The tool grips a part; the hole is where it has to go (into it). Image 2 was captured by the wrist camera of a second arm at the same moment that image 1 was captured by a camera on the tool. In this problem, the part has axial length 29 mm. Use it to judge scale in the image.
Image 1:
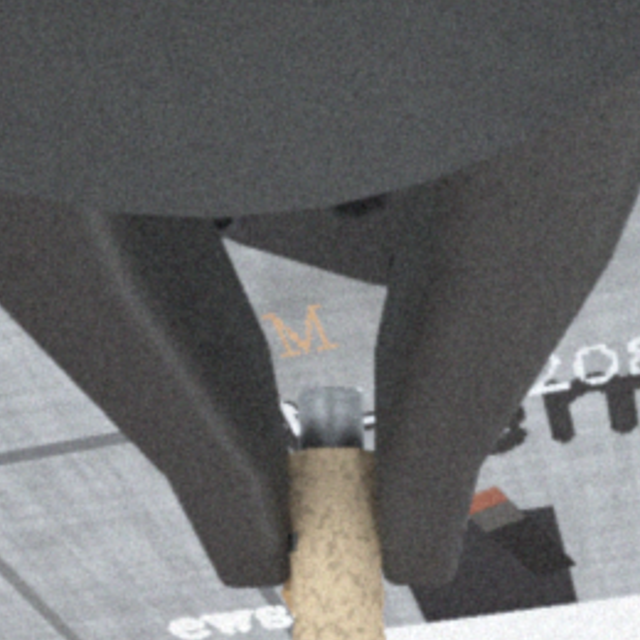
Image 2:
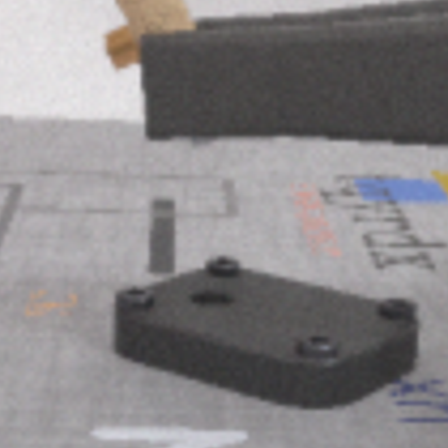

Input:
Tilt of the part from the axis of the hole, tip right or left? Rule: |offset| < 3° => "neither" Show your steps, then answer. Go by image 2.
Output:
Tip at [211, 140]
20 mm back along its center line: [163, 30]
If it were straight, that would be at [216, 21]
The difference has a component of 53.5 px left
At about 6.06 px/mm, that's 53.5 / 6.06 = 8.8 mm
Its rear end leans asin(8.8 / 20) = 26° that way, so its tip points right
Answer: right
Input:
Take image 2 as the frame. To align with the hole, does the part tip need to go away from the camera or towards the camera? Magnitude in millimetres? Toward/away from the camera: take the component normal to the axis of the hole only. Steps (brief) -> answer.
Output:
Image 2: tip at [211, 140], hole at [211, 298]
Image 1: tip at [330, 393], hole at [354, 192]
Let g be the gap along the axis, d the offset away from image 2's camera, and s the offset to the right in image 2
s ≈ -1.1 mm
In image 2 it looks 26.5 mm out along the axis: 0.95 g + 0.3 d = 26.5
In image 1 it looks -2.4 mm across the axis (right is positive): -0.97 d - 0.26 s = -2.4
Solving: g = 27.0 mm, d = 2.8 mm
Answer: towards, 2.8 mm
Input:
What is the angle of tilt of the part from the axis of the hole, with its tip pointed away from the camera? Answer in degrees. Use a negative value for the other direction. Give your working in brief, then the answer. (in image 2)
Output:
If it were straight, the part would be seen about 78° from end-on
It's seen about 83° from end-on
Its rear end leans 83 - 78 = 5° away from the camera, so its tip points towards the camera
Answer: -5
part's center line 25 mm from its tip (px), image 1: [338, 624]
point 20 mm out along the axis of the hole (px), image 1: [352, 331]
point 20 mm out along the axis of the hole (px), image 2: [216, 184]
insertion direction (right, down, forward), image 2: [-0.05, 0.97, 0.25]
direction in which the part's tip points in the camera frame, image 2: [0.40, 0.90, 0.17]
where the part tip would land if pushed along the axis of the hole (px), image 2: [205, 293]
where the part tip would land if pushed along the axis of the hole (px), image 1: [333, 204]
